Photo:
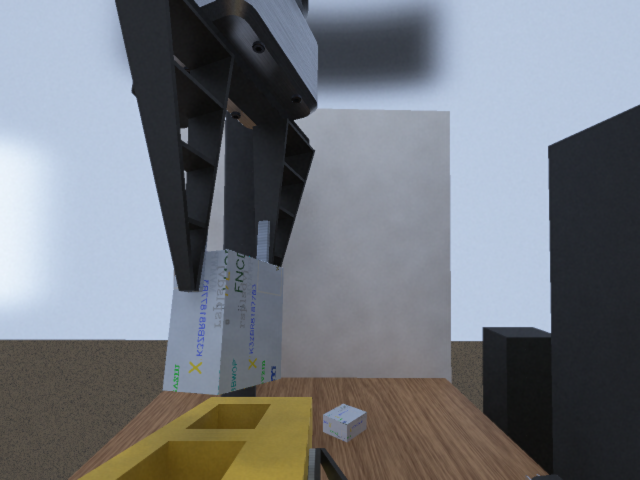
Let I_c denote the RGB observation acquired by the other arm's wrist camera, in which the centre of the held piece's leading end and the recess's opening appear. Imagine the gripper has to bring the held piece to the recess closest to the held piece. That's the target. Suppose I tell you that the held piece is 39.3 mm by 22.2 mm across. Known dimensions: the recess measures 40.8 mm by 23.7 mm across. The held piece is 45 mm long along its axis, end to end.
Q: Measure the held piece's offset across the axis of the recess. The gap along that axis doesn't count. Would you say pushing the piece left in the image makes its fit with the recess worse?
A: Yes

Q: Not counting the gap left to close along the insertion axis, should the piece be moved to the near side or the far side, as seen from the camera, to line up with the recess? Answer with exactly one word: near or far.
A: far

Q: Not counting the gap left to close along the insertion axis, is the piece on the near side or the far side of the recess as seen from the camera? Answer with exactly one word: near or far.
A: near
